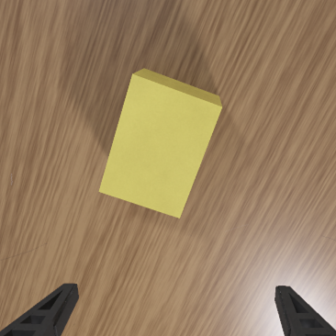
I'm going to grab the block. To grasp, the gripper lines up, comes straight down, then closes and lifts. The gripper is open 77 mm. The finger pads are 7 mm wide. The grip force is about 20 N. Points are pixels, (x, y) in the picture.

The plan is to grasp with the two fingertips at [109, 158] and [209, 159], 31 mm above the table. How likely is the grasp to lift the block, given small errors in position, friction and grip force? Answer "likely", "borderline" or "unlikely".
borderline
